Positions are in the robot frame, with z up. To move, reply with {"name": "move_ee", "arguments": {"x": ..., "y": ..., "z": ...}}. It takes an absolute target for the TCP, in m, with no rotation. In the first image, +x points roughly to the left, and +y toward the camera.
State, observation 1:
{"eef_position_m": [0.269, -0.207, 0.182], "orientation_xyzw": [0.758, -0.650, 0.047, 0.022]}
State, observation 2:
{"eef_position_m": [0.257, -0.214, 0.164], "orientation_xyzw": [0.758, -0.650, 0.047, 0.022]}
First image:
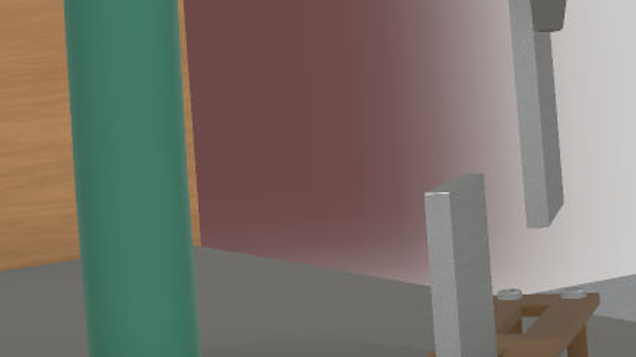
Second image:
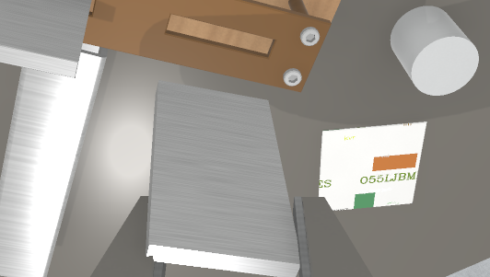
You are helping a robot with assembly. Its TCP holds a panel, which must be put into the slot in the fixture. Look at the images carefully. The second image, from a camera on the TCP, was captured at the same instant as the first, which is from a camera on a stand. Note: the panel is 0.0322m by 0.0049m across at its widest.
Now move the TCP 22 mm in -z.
{"name": "move_ee", "arguments": {"x": 0.257, "y": -0.214, "z": 0.142}}

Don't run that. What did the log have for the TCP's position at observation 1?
[0.269, -0.207, 0.182]
